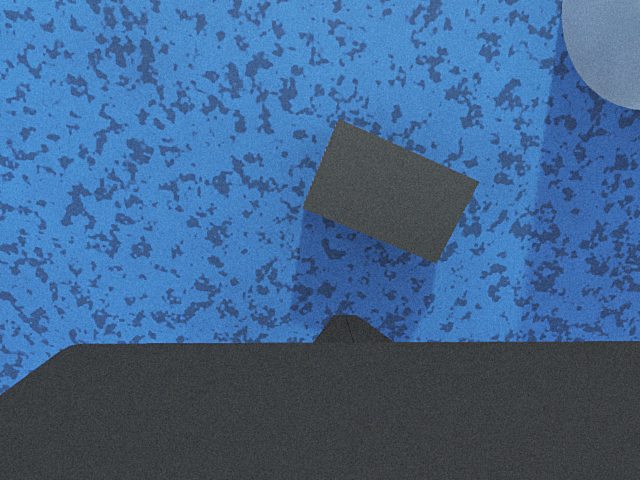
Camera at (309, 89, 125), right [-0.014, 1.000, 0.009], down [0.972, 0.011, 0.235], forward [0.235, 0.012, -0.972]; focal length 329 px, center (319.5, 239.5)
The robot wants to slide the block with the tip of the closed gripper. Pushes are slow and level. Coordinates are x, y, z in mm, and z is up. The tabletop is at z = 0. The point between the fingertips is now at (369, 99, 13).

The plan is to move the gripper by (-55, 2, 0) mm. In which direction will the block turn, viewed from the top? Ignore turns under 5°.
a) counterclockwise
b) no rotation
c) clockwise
c
